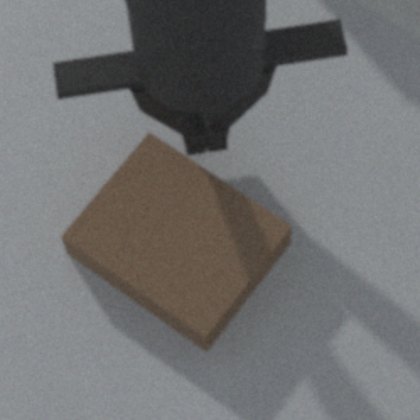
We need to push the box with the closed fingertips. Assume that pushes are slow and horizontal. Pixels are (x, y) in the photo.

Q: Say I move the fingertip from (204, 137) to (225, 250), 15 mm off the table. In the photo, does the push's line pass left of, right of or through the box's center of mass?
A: Right of it

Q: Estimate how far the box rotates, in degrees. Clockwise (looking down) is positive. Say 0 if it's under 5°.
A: 23
